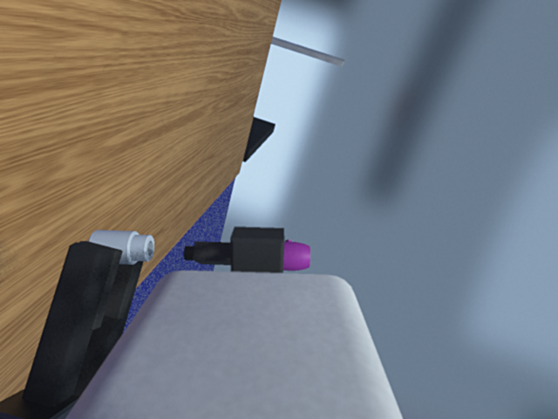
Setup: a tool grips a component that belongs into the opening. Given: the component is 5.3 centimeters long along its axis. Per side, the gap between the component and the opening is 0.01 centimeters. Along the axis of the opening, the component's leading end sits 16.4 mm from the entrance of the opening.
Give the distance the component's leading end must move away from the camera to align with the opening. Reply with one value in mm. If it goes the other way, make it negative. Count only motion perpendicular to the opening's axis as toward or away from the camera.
3.1
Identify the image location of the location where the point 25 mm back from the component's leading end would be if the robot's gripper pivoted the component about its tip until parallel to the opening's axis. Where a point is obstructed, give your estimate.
(243, 254)
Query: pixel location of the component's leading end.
(185, 252)
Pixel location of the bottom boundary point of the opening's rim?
(149, 255)
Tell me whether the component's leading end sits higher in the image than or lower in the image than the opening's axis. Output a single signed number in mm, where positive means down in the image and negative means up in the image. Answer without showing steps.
1.6
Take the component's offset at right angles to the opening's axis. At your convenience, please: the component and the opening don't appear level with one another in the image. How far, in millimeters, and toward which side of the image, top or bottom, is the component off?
Toward the bottom, 1.6 mm
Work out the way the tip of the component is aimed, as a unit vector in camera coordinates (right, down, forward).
[-1.00, -0.03, 0.00]
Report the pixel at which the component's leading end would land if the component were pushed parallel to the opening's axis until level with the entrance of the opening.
(147, 251)
